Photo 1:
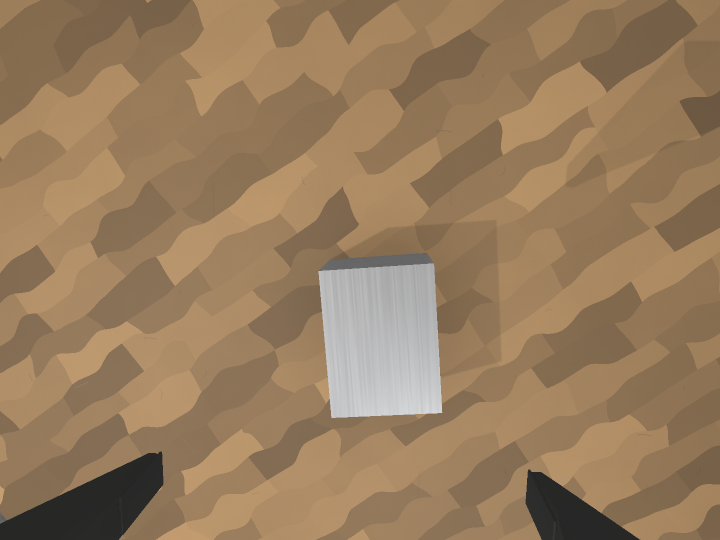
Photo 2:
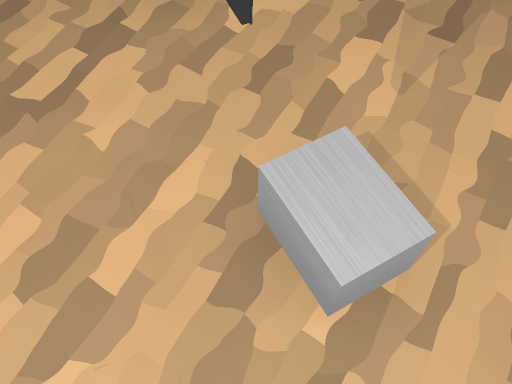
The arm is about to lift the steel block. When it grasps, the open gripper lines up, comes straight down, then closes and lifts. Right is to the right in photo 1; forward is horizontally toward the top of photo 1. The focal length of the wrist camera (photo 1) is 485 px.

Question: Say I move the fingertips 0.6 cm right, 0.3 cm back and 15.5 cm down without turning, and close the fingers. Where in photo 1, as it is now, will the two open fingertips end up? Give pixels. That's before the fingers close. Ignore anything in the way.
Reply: (300, 321) and (458, 327)

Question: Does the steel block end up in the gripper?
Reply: Yes.
